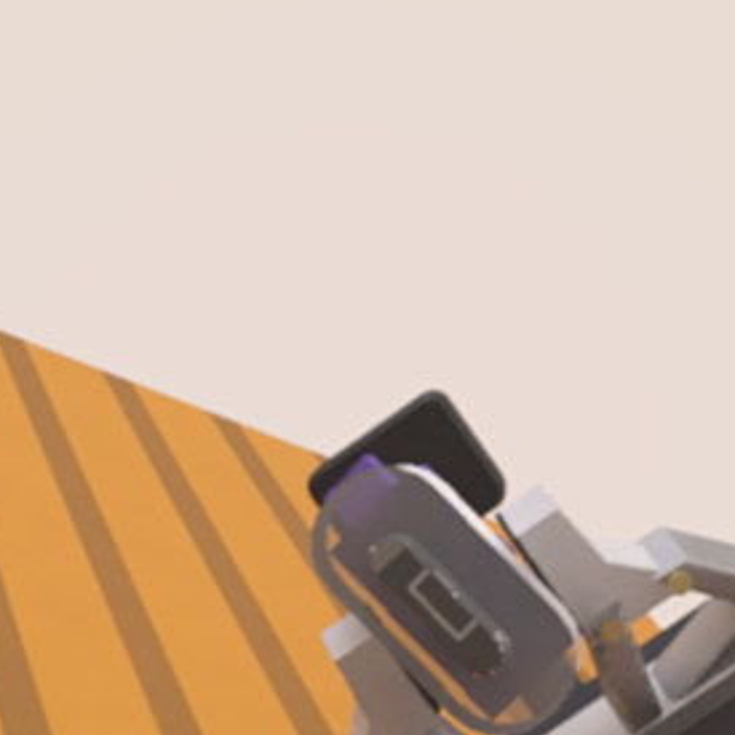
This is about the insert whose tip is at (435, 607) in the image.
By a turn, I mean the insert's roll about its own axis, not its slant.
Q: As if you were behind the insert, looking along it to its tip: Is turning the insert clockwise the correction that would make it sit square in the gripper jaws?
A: no

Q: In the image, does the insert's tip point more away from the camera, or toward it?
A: toward
